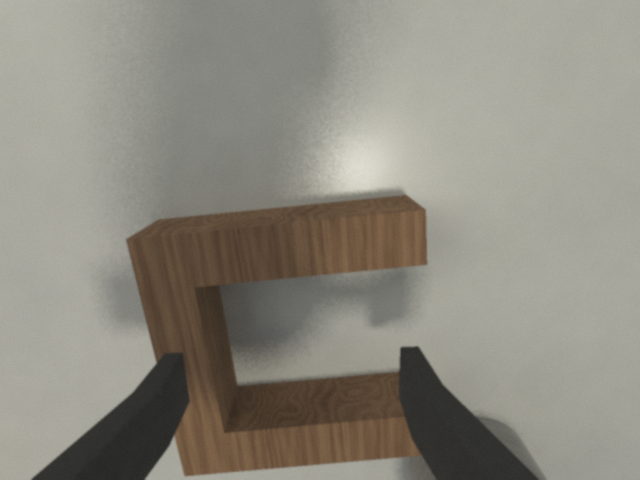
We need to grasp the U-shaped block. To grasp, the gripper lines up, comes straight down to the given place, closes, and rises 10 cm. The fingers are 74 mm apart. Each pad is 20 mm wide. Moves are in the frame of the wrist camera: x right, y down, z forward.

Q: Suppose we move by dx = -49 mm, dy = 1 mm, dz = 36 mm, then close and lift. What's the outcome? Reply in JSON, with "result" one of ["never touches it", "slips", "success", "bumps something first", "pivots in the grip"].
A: {"result": "success"}
